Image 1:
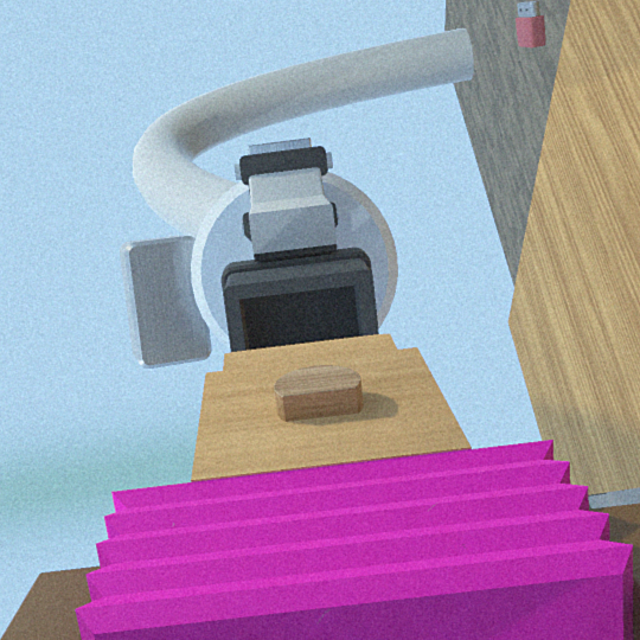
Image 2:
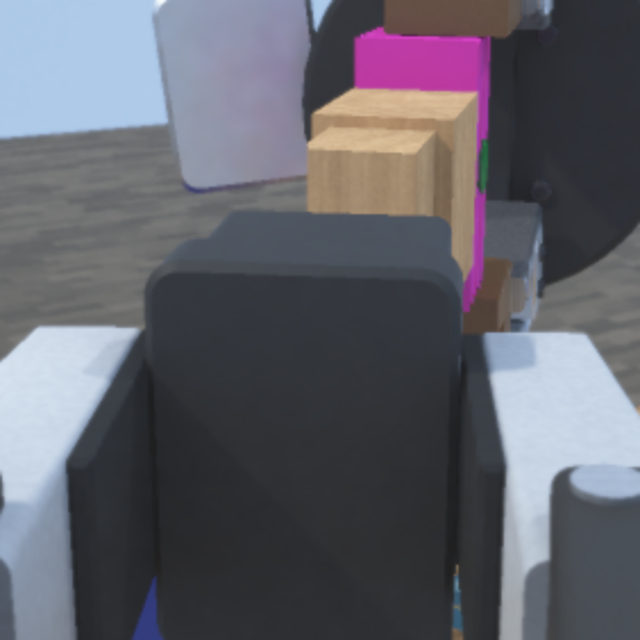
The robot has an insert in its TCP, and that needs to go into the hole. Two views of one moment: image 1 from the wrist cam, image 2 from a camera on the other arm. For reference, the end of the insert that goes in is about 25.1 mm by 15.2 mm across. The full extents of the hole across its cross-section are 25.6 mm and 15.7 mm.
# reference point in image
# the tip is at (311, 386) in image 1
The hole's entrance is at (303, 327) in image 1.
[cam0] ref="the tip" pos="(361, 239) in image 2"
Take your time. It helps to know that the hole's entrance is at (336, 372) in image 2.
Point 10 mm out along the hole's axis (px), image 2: (347, 339)
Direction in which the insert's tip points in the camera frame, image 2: [-0.18, 0.26, -0.95]
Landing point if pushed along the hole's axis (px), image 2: (309, 368)
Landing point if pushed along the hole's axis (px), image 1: (300, 316)

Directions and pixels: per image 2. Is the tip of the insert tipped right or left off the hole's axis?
Left

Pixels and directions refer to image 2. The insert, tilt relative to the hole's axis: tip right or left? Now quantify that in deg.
Left, 6°

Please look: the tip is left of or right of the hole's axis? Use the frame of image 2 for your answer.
Left

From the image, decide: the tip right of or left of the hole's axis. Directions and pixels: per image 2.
Left
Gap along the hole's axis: 50.2 mm
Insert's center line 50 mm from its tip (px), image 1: (347, 588)
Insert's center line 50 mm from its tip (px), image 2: (419, 170)
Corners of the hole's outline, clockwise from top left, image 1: (238, 299), (359, 284), (366, 356), (248, 370)

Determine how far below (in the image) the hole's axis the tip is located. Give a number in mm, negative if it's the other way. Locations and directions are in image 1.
-2.6

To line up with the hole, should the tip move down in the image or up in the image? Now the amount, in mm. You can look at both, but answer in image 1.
Down, 2.6 mm
